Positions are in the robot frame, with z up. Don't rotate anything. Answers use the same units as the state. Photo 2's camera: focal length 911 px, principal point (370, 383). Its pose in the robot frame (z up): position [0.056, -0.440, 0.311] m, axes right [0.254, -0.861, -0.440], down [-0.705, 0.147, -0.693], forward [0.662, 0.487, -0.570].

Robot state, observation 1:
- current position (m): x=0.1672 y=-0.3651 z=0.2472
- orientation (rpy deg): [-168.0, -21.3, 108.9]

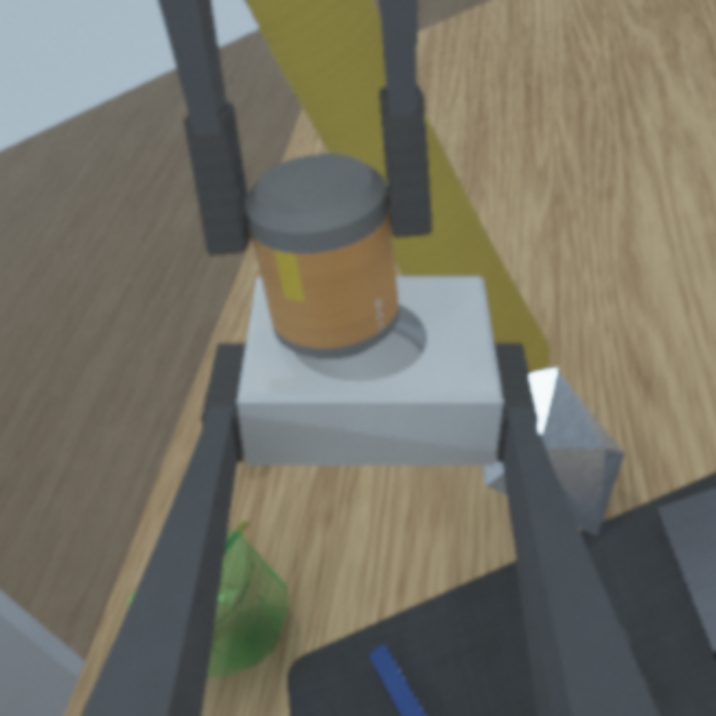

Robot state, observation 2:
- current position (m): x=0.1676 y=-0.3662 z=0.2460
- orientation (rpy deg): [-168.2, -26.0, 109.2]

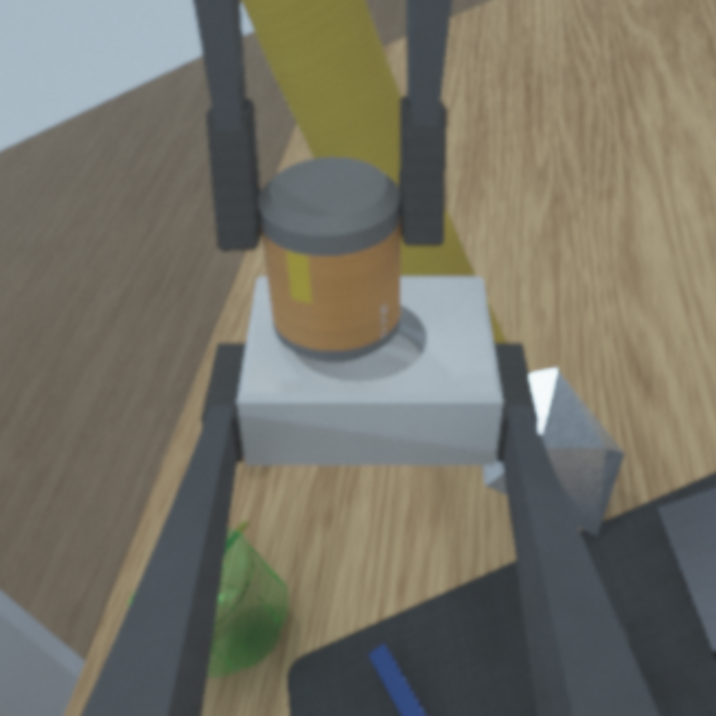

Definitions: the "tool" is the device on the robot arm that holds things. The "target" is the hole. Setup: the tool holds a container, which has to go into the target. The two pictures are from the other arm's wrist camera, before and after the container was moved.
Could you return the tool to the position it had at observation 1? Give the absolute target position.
x=0.1672 y=-0.3651 z=0.2472
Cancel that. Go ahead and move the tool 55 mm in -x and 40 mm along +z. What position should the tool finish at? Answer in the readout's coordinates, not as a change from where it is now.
x=0.1126 y=-0.3662 z=0.2860
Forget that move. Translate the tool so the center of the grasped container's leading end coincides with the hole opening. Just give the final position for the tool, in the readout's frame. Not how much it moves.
x=0.1670 y=-0.3697 z=0.2439
